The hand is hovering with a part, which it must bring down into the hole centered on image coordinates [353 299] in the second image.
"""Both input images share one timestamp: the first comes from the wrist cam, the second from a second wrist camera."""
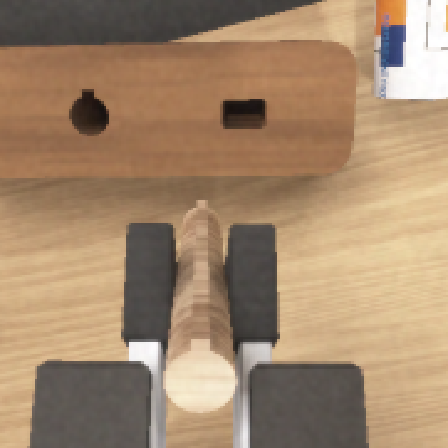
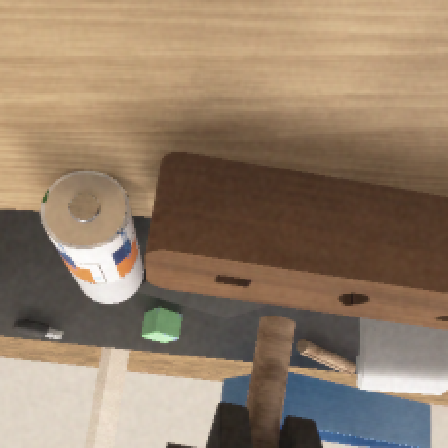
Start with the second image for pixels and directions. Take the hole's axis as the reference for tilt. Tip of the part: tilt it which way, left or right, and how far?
4° to the left
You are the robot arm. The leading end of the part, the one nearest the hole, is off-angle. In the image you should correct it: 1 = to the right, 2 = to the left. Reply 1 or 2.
2
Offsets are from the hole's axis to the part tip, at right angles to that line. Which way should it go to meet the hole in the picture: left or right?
Right
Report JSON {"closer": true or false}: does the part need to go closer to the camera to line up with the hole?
{"closer": false}
